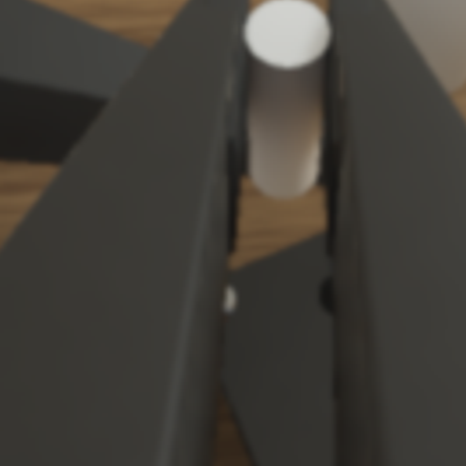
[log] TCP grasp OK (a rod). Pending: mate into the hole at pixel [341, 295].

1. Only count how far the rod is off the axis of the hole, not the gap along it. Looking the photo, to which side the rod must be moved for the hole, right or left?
Right

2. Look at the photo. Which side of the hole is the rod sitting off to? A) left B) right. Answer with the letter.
A

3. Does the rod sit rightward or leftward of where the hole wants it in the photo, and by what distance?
Leftward, 12 mm

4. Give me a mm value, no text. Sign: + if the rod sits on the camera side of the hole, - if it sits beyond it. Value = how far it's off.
11

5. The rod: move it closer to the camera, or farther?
Farther
